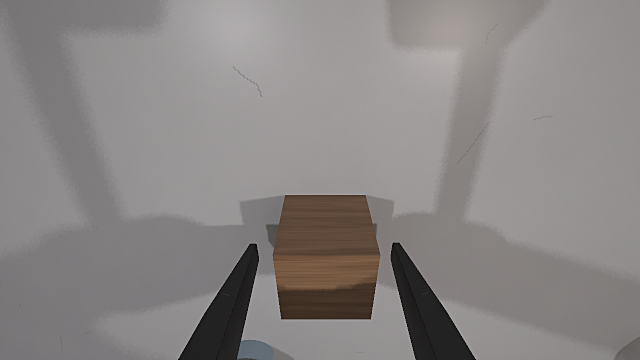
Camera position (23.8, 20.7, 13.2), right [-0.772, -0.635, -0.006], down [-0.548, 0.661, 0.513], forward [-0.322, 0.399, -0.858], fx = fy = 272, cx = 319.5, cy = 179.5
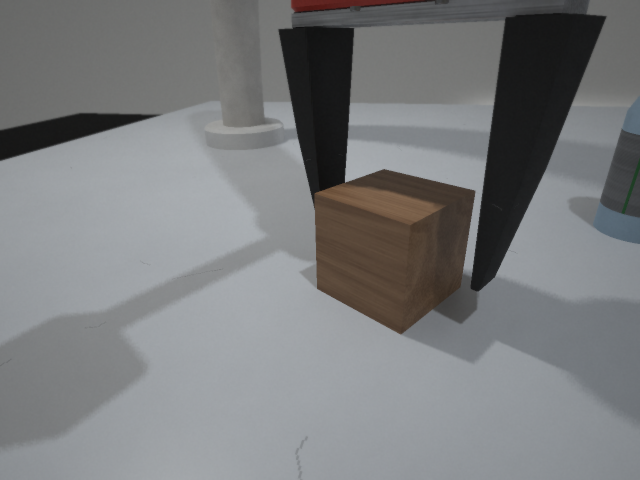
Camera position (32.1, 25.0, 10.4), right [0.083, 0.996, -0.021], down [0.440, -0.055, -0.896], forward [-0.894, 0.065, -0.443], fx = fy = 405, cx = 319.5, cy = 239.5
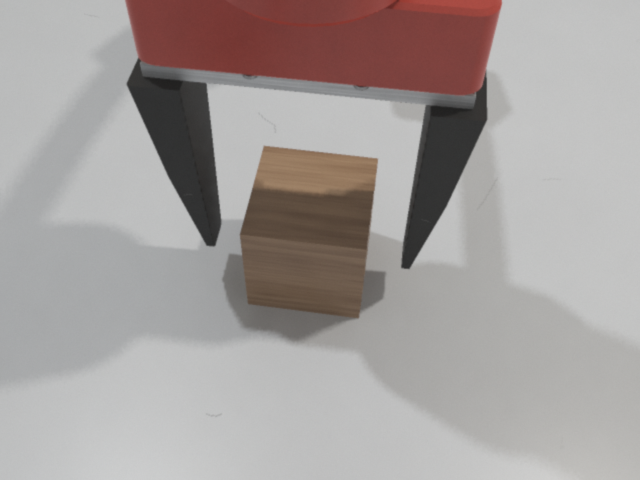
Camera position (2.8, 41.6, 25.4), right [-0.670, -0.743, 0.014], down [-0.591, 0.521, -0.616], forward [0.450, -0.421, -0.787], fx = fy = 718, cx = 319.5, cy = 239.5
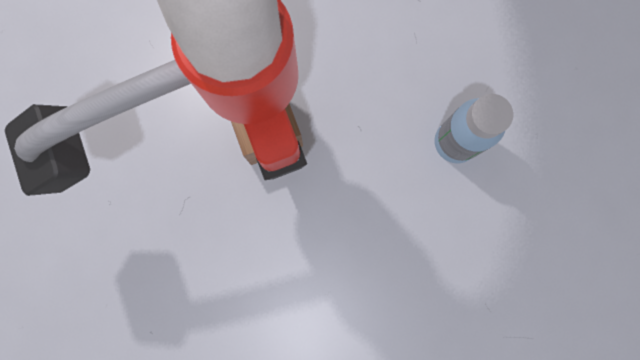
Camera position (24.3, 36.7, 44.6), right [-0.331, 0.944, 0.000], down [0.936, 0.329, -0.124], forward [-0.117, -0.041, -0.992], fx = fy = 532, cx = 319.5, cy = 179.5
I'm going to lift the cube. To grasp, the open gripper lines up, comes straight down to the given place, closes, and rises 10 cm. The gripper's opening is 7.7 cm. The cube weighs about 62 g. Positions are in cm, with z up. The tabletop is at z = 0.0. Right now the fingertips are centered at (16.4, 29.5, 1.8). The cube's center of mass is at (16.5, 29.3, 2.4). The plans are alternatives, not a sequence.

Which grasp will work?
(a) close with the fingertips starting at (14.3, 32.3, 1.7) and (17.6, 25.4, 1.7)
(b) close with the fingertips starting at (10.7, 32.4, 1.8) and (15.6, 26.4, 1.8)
(a)

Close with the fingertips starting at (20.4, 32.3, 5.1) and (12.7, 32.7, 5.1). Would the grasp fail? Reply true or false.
true

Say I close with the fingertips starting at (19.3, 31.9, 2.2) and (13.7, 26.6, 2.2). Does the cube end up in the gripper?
Yes.

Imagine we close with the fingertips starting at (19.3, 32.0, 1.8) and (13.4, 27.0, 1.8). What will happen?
It's held firmly, and lifts cleanly.

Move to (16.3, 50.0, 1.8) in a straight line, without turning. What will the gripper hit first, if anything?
The cube

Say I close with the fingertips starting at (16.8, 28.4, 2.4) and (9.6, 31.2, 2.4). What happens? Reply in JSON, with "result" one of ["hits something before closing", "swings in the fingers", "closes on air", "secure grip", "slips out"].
{"result": "hits something before closing"}
